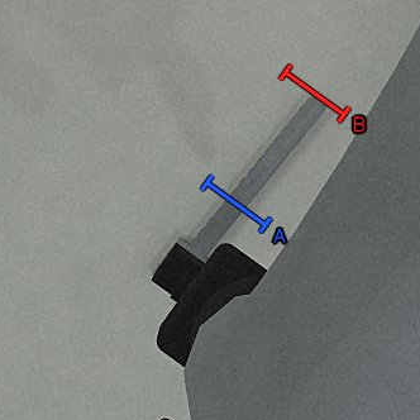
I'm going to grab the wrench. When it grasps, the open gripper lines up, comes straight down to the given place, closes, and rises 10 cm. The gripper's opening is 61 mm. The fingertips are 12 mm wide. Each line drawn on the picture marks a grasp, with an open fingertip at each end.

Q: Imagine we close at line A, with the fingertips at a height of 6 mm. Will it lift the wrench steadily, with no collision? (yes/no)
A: yes
